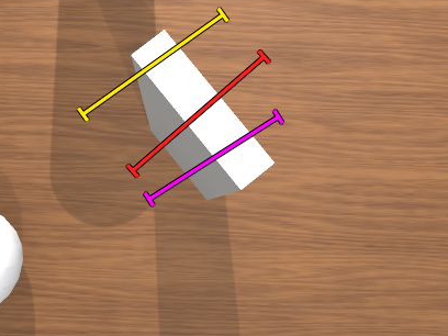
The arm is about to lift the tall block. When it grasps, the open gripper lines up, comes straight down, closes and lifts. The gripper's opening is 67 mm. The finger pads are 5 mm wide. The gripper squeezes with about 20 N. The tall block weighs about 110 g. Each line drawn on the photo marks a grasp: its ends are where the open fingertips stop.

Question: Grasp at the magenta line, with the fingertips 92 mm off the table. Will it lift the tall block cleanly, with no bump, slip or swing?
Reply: Yes
